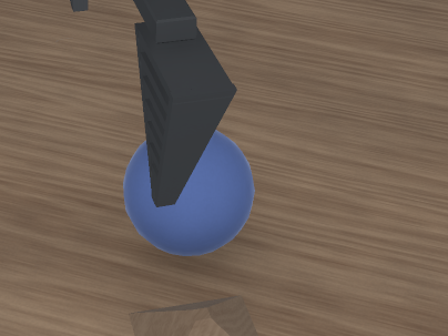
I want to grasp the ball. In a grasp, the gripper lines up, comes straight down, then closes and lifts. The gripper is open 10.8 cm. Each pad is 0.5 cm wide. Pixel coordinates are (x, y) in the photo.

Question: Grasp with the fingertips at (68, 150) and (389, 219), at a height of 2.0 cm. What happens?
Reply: It's held firmly, and lifts cleanly.
